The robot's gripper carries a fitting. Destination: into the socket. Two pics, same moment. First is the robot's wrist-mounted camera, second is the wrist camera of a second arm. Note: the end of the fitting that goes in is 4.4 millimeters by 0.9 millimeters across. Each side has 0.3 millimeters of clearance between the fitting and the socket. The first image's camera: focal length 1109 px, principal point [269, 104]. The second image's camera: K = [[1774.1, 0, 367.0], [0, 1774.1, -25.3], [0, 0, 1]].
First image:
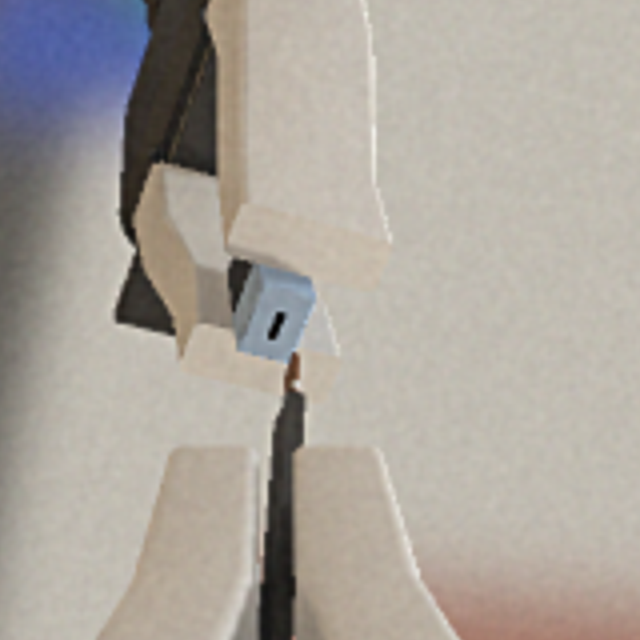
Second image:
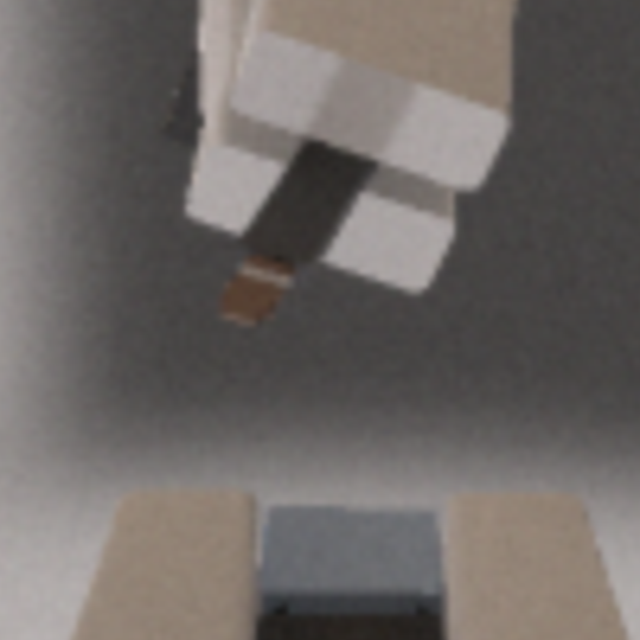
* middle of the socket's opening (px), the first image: [276, 325]
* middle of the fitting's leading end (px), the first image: [292, 358]
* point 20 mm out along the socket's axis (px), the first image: [293, 413]
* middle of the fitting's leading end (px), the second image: [238, 318]
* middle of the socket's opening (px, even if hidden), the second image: [351, 551]
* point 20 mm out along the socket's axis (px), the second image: [353, 374]
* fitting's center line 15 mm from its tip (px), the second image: [303, 214]
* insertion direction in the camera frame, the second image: [0.00, 0.41, -0.91]
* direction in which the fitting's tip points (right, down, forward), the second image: [-0.31, 0.44, -0.84]
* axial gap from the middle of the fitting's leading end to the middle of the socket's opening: 22.1 mm
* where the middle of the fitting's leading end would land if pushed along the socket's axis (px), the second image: [217, 508]
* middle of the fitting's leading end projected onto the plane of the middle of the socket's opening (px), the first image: [274, 265]
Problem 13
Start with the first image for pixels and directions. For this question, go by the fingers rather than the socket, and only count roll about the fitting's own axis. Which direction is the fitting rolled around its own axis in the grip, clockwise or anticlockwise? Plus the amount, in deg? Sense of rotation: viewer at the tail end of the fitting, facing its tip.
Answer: Hard to tell from this view: somewhere between 22 deg clockwise and 7 deg anticlockwise. I'd look again from closer, or from another side.
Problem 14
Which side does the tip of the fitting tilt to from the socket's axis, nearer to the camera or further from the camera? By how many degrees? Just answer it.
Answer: nearer, 14 deg
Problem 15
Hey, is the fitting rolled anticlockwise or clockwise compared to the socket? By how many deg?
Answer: Unclear from this view: somewhere between 5 deg clockwise and 24 deg anticlockwise. A closer look or another angle would help.
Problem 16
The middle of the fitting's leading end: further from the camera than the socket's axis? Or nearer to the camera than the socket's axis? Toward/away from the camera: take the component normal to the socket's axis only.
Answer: nearer
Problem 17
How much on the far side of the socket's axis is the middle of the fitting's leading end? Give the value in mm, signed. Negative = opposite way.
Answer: -9.9
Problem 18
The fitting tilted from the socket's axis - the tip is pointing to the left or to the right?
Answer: right
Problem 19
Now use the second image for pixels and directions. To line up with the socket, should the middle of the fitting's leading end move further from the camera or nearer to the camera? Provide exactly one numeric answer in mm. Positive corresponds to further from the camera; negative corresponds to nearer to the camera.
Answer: +3.2
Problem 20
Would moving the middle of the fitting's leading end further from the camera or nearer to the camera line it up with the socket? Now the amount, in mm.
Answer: further, 3.2 mm
